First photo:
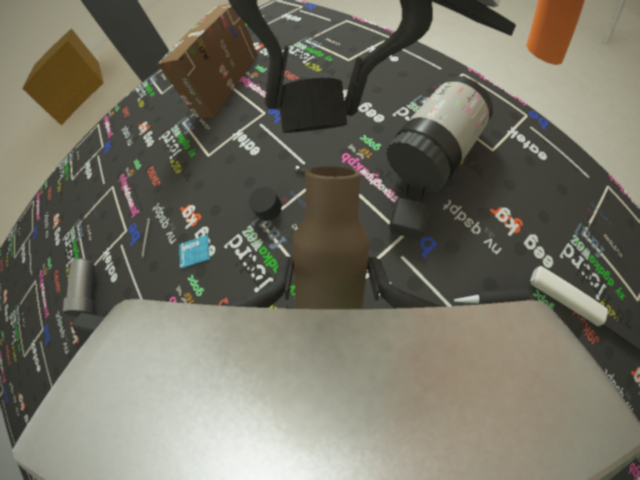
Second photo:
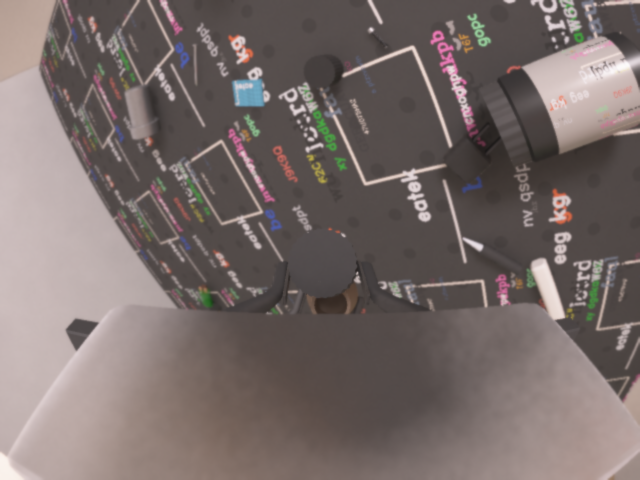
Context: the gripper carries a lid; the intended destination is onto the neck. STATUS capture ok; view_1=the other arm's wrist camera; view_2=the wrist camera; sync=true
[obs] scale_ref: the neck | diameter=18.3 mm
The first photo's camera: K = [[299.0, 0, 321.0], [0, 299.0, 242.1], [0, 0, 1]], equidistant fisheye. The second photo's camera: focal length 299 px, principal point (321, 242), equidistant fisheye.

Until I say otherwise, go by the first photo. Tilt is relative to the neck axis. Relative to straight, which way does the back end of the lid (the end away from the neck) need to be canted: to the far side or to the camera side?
Camera side
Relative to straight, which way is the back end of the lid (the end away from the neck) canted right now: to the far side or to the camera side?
Far side
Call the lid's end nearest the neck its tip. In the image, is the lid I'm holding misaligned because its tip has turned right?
Yes
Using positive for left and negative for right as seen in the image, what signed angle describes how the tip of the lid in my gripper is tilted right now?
-8°
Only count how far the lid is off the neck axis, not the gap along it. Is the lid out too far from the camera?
Yes
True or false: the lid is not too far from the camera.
False
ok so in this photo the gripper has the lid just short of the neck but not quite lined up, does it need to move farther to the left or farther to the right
farther to the right
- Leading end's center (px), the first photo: (315, 128)
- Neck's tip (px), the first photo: (333, 171)
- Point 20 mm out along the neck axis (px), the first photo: (334, 110)
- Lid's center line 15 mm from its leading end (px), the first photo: (310, 90)
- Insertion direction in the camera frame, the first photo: [-0.01, 0.90, 0.44]
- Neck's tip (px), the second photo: (330, 305)
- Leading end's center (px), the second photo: (327, 266)
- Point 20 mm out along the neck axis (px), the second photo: (329, 316)
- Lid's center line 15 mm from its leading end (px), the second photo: (322, 263)
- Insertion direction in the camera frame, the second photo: [0.06, -0.01, 1.00]
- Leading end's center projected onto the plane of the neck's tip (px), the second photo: (329, 264)
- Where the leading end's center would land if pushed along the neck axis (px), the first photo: (314, 161)
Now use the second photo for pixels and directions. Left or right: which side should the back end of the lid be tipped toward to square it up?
Right
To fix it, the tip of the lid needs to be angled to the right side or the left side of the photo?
It needs to be angled to the left side.
